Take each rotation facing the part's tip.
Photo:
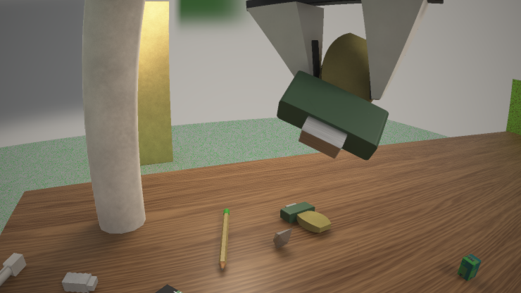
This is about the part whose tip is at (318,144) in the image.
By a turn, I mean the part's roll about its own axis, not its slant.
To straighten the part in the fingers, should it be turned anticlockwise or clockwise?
Anticlockwise
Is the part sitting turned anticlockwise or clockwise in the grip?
Clockwise
